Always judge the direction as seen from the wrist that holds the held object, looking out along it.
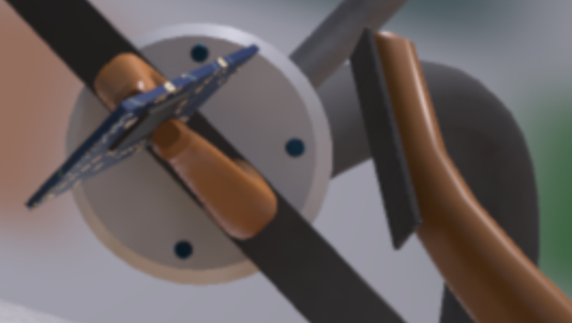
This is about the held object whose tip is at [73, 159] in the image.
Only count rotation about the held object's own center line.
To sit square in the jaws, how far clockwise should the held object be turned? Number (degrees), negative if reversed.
3
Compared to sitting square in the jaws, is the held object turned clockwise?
no
